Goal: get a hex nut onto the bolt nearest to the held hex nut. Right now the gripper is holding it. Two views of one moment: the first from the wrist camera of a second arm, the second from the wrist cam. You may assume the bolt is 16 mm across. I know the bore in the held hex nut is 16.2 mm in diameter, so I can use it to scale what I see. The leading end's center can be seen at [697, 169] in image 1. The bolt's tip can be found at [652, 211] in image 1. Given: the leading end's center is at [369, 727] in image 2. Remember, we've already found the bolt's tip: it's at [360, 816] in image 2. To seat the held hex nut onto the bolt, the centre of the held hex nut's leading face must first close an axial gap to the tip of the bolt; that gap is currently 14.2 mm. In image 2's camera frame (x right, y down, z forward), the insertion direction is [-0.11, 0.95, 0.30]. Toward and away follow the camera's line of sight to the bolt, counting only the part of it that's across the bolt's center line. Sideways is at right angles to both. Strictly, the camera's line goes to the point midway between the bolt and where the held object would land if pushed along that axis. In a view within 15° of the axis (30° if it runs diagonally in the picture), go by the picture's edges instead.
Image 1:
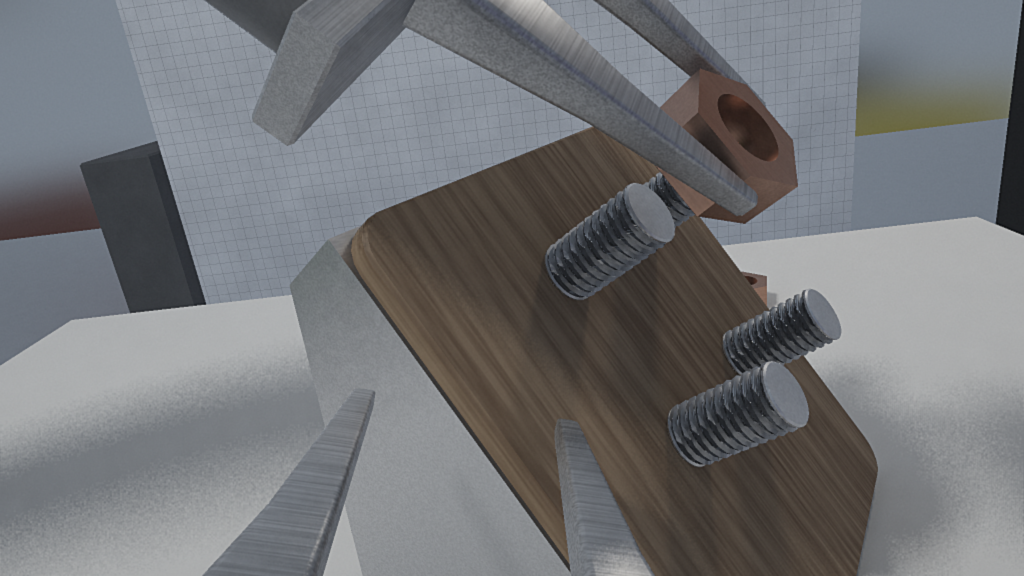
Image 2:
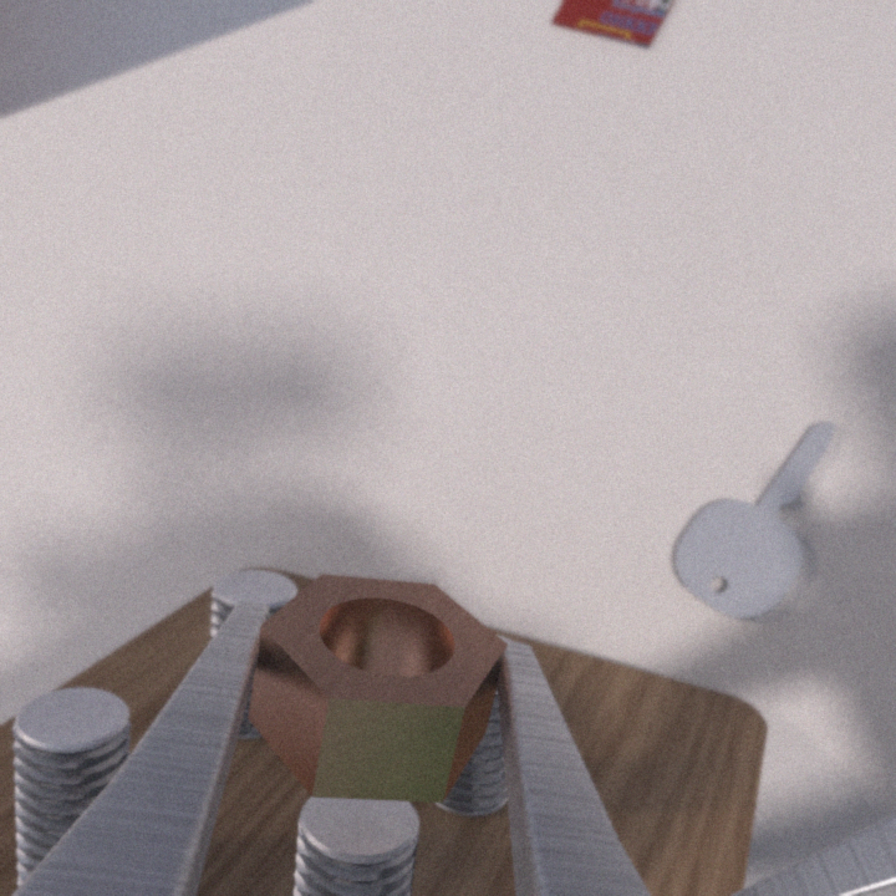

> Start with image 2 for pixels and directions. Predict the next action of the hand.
Tilt the hex nut's rear end 4.3° to the left and 4.6° further from the camera, pivoting on its leading end. Shift the hex nut 1 mm further from the camera. Then guide it straight on.
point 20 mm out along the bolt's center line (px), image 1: [725, 157]
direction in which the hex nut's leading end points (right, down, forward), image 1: [-0.53, 0.47, 0.71]
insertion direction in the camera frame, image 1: [-0.61, 0.47, 0.63]
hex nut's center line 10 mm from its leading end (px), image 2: [382, 660]
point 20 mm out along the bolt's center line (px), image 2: [373, 680]
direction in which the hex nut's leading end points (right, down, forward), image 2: [-0.19, 0.91, 0.37]
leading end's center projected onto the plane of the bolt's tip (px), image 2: [359, 824]
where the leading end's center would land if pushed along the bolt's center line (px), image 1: [647, 206]
